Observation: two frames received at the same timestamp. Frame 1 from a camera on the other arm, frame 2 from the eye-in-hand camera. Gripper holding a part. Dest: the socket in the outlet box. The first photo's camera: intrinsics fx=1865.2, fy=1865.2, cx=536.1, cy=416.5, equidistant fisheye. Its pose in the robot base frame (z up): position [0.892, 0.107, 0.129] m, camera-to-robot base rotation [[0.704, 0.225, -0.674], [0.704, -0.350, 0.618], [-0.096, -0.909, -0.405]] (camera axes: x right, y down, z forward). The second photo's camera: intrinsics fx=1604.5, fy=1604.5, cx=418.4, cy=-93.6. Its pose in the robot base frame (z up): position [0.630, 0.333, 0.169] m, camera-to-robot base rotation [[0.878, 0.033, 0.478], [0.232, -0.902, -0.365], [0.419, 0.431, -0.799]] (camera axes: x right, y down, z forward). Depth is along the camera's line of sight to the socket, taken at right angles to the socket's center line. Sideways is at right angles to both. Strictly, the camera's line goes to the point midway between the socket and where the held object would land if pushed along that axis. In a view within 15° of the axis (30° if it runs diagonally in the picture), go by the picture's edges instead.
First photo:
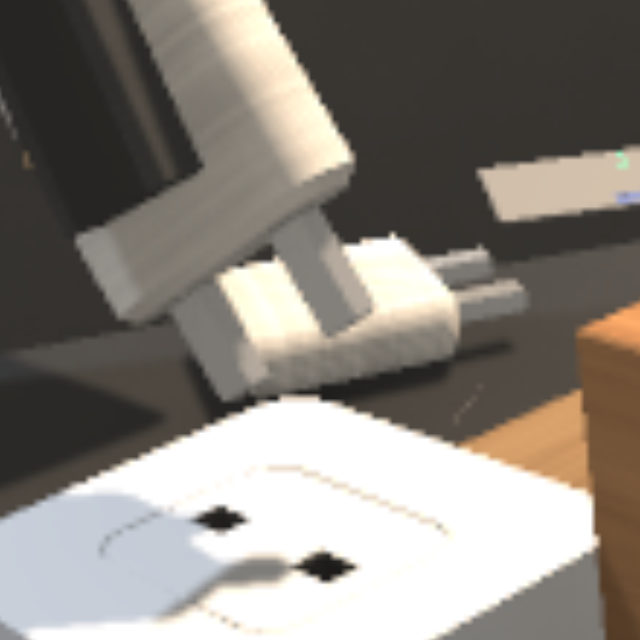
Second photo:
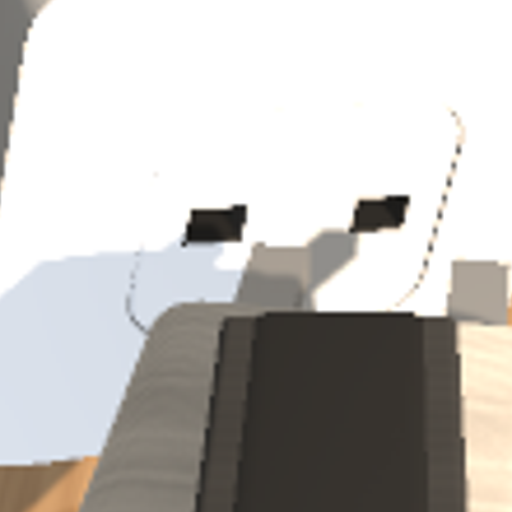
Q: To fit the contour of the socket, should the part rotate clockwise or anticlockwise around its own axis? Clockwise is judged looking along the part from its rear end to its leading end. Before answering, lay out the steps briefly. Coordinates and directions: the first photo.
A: Across its leading end, its midline runs from [288, 364] to [308, 354]
Matched to the socket, that would run from [286, 365] to [310, 352]
So it's rolled about 14° anticlockwise
So: clockwise

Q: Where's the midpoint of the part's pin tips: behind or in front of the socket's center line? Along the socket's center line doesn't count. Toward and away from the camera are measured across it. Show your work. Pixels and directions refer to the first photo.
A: The first photo: leading end at [298, 359], socket at [270, 542]
The second photo: leading end at [381, 264], socket at [300, 219]
Let g be the gap along the axis, d the offset away from the first photo's camera, and s the offset to the right in the first photo
s ≈ 7.3 mm
In the first photo it looks 22.0 mm out along the axis: 0.89 g + 0.45 d - 0.01 s = 22.0
In the second photo it looks 8.9 mm out along the axis: 0.68 g - 0.69 d - 0.24 s = 8.9
Solving: g = 21.8 mm, d = 6.0 mm
So: behind

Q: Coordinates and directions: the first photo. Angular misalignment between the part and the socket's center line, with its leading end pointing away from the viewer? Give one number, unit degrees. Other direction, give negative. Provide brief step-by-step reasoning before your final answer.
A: If it were straight, the part would be seen about 69° from end-on
It's seen about 92° from end-on
Its rear end leans 92 - 69 = 23° away from the viewer, so its leading end points toward the viewer
So: -23

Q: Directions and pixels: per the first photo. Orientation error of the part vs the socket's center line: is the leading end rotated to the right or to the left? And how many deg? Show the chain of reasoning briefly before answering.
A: Leading end at [298, 359]
20 mm back along its center line: [219, 222]
If it were straight, that would be at [275, 208]
The difference has a component of 57.3 px to the left
At about 8.04 px/mm, that's 57.3 / 8.04 = 7.1 mm
Its rear end leans asin(7.1 / 20) = 21° that way, so its leading end points to the right
So: right, 21 degrees
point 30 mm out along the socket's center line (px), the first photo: [232, 323]
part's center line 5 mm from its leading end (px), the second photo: [375, 293]
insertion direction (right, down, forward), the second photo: [-0.42, -0.43, 0.80]
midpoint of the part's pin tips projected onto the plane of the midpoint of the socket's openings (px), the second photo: [309, 155]
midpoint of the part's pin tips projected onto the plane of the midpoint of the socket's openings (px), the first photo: [323, 512]

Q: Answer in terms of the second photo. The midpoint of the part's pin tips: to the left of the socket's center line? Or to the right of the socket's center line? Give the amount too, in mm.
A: right, 5.1 mm

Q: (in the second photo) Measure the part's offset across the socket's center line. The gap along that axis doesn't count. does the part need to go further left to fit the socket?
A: yes
